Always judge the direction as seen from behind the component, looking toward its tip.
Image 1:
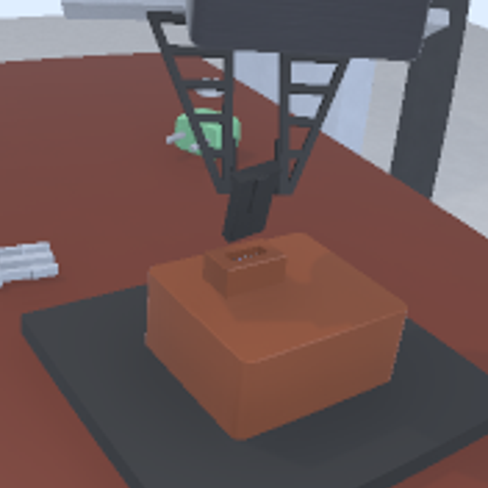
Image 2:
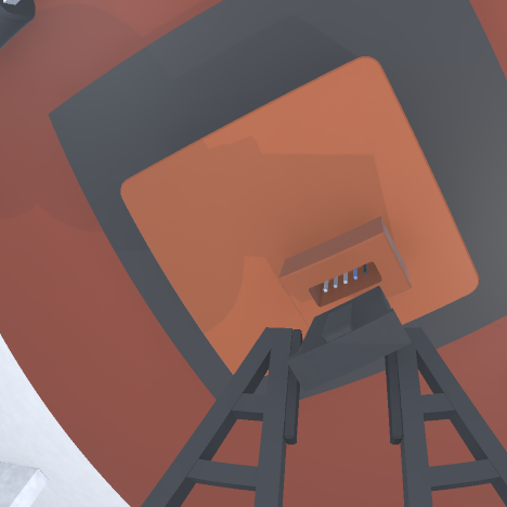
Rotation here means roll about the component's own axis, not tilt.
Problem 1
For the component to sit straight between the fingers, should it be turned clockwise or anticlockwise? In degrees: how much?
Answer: 27 degrees clockwise
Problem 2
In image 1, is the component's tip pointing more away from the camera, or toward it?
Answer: away
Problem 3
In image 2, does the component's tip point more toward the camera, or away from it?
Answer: away
